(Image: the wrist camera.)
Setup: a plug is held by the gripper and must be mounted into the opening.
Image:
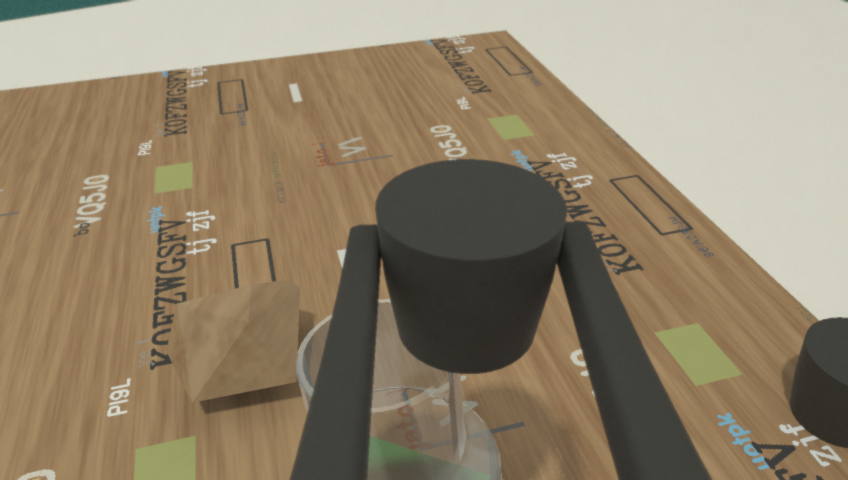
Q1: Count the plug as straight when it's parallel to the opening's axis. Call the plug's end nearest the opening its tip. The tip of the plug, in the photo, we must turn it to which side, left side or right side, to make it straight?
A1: right
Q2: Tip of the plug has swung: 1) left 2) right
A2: 1
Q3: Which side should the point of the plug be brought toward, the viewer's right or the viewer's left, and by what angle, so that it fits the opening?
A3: The viewer's right, 4°
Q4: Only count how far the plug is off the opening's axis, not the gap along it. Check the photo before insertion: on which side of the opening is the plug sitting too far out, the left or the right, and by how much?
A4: The right, 18 mm
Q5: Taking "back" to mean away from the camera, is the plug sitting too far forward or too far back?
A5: too far forward
